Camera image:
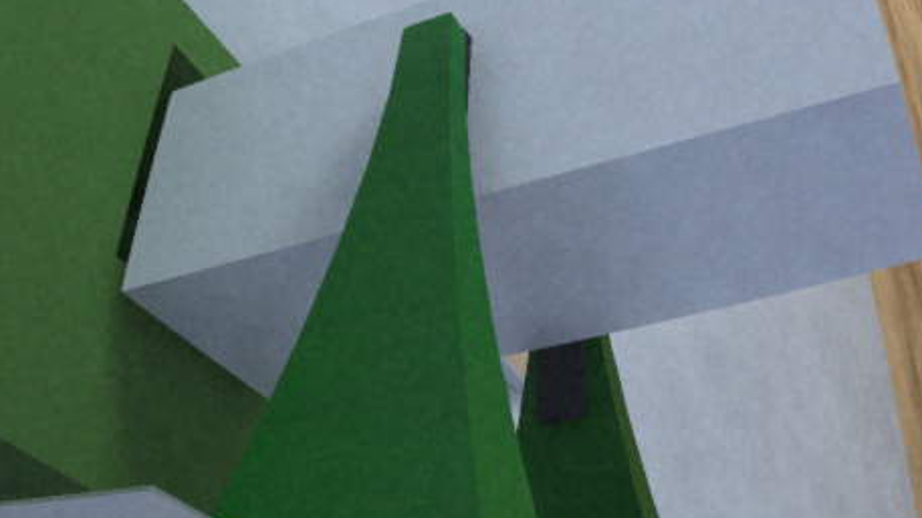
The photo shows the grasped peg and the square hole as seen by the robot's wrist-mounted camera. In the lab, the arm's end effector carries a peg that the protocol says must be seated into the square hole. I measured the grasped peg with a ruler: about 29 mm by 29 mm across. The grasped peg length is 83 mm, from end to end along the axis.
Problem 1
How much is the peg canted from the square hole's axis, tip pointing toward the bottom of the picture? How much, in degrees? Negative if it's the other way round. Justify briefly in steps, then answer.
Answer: Tip at [220, 249]
50 mm back along its center line: [592, 146]
If it were straight, that would be at [594, 150]
The difference has a component of 3.7 px toward the top of the picture
At about 9.31 px/mm, that's 3.7 / 9.31 = 0.4 mm
Its back end leans asin(0.4 / 50) = 0° that way
=> 0
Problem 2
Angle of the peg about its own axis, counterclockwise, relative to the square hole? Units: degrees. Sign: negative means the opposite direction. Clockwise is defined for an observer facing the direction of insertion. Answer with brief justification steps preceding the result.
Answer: Across its tip, its midline runs from [201, 351] to [238, 158]
Matched to the square hole, that would run from [201, 351] to [238, 158]
So it's rolled about 0°
=> 0
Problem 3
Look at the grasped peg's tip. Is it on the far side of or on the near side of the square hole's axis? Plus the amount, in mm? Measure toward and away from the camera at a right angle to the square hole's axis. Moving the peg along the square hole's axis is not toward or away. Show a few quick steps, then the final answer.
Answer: Tip at [220, 249], square hole at [223, 215]
Gap along the axis ≈ 2.2 mm
Pushed straight in, it lands at [206, 252]
Its miss has a component of 26.2 px to the near side
Scale that way ≈ 4.44 px/mm
Offset = 26.2 / 4.44 = 5.9 mm
=> Near side, 5.9 mm
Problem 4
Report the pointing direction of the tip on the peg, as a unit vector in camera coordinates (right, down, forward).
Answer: [-0.93, 0.25, 0.27]
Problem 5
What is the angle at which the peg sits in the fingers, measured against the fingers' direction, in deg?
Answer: 90°
